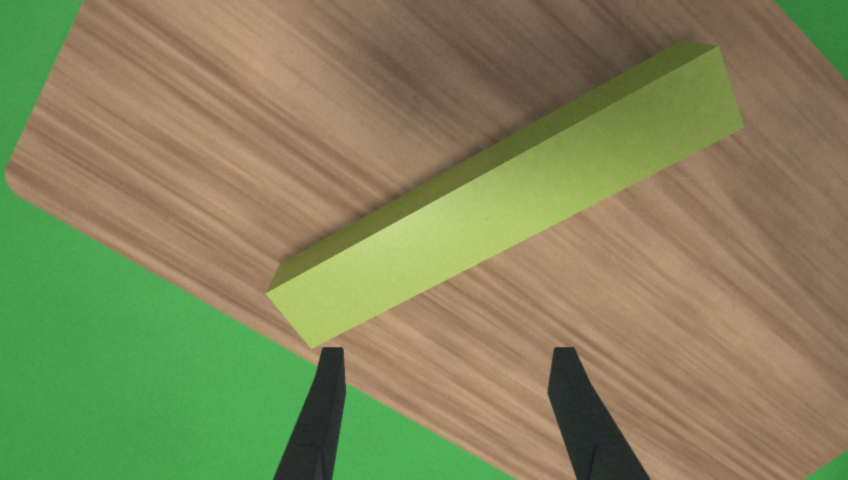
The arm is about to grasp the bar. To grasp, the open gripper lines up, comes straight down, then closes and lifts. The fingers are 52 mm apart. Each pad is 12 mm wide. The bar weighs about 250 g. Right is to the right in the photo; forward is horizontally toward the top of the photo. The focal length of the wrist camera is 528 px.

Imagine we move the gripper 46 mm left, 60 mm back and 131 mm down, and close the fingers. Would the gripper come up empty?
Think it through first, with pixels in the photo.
Open fingertips: (292, 301) and (391, 301)
Their height above the table: 18 mm
Way in: a finger hits the bar at (286, 317).
Answer: Yes.
